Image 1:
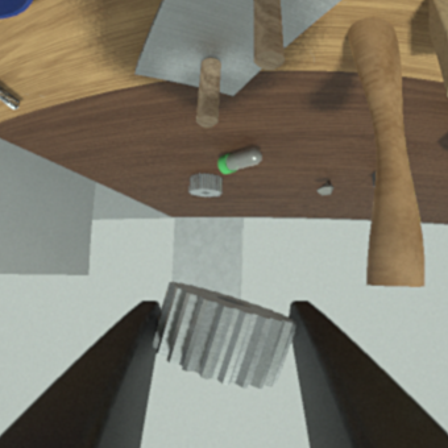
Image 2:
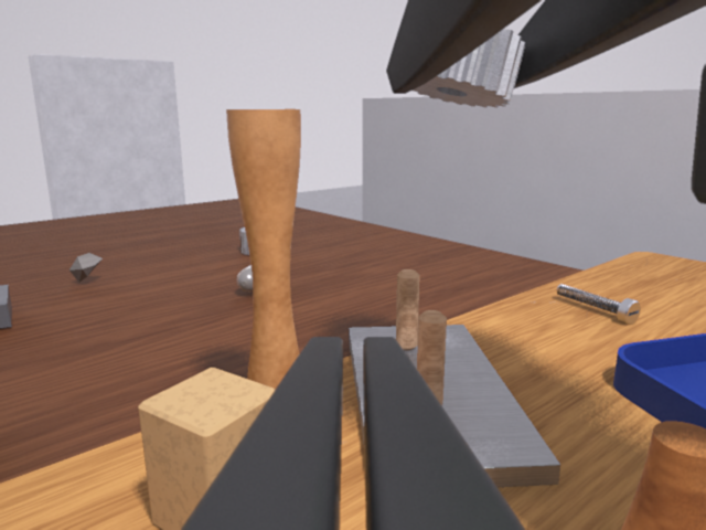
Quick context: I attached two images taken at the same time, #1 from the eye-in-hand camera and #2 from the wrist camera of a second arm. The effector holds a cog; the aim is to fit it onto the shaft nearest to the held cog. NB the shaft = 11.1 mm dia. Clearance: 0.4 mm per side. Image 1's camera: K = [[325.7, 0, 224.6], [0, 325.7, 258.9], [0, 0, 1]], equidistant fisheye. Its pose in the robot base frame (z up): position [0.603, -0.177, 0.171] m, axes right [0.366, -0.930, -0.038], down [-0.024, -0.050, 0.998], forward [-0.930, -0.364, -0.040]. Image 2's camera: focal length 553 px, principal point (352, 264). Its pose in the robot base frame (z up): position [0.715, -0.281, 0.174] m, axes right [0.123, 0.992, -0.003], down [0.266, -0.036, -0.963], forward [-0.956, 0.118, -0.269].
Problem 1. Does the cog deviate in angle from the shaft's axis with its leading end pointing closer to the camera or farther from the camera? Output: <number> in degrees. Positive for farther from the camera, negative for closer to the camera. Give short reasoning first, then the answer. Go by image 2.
If it were straight, the cog would be seen about 92° from end-on
It's seen about 101° from end-on
Its tail end leans 101 - 92 = 9° farther from the camera, so its leading end points closer to the camera
So: -9
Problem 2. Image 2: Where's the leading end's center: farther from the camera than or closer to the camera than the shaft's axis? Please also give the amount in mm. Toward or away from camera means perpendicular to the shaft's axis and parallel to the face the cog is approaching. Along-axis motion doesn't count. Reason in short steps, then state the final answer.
Image 2: leading end at (451, 91), shaft at (432, 313)
Image 1: leading end at (233, 301), shaft at (269, 64)
Let g be the gap along the axis, d the offset away from image 2's camera, and s the offset to the right in image 2
s ≈ 3.7 mm
In image 2 it looks 81.6 mm out along the axis: 0.94 g + 0.35 d = 81.6
In image 1 it looks -10.5 mm across the axis (right is positive): -0.71 d - 0.7 s = -10.5
Solving: g = 82.7 mm, d = 11.1 mm
So: farther, 11.1 mm
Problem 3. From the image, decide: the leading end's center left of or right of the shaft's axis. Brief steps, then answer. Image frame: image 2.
Leading end at (451, 91), shaft at (432, 313)
Gap along the axis ≈ 82.9 mm
Pushed straight on, it lands at (442, 304)
Its miss has a component of 9.4 px right
Scale that way ≈ 2.53 px/mm
Offset = 9.4 / 2.53 = 3.7 mm
So: right
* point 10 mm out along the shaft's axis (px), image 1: (269, 86)
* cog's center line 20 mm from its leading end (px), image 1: (215, 359)
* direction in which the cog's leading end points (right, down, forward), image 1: [0.30, -0.95, 0.03]
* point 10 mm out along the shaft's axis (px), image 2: (433, 288)
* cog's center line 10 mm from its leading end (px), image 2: (458, 64)
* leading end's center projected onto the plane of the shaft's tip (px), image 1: (240, 72)
